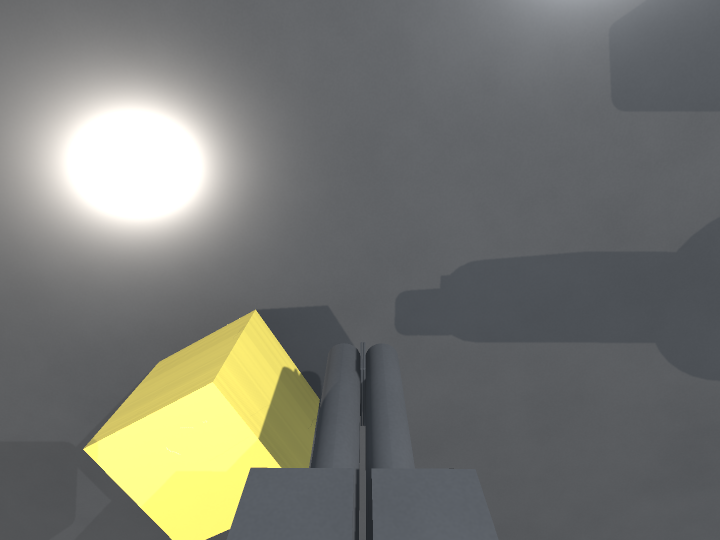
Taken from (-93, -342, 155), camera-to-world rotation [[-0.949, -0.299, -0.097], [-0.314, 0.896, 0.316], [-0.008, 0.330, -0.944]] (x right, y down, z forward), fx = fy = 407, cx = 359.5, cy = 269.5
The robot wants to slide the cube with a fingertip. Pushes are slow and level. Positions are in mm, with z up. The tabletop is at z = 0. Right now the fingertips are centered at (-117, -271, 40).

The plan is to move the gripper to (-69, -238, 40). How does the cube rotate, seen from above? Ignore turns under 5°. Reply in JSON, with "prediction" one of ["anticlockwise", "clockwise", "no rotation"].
{"prediction": "anticlockwise"}

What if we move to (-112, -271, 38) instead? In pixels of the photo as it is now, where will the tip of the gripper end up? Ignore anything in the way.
(349, 362)

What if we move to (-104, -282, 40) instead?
(335, 330)

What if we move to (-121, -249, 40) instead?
(352, 425)

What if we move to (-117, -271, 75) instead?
(362, 449)
